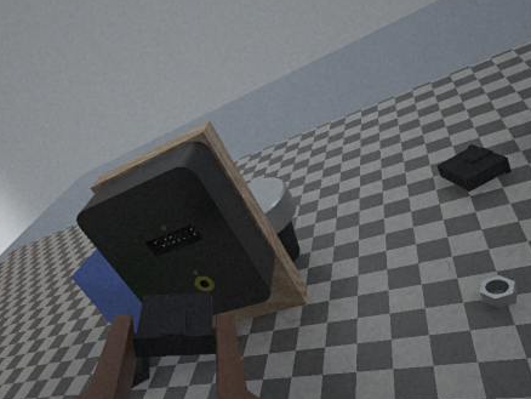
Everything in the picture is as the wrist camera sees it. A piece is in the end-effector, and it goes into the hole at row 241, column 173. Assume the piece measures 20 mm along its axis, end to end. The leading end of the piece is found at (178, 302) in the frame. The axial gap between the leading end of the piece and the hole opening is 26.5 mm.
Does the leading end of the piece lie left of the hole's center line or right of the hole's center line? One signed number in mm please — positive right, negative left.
10
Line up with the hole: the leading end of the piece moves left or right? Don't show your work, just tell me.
Left
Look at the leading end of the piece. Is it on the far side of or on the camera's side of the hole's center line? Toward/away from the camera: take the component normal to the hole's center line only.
Far side
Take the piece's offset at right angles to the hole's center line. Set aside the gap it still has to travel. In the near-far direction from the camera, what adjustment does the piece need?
Move it nearer the camera.
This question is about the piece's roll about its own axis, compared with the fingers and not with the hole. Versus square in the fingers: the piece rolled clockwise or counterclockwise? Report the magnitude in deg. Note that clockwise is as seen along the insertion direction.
3° counterclockwise
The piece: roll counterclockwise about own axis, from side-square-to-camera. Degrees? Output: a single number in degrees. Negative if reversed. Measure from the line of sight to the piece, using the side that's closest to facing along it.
9
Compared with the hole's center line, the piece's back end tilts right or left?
Right
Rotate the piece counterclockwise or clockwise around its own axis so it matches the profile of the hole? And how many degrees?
27° counterclockwise
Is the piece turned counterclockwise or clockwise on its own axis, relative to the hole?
Clockwise
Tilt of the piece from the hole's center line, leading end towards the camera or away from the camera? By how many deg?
9° away
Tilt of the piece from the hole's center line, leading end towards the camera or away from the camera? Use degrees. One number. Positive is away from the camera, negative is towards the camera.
9
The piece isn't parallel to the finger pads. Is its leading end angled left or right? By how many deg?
0°
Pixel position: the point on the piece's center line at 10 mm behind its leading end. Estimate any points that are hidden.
(176, 323)
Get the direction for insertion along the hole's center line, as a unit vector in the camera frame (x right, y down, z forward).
[0.21, -0.56, 0.80]
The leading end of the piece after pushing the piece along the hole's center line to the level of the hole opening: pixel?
(196, 253)
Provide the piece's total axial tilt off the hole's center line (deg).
13
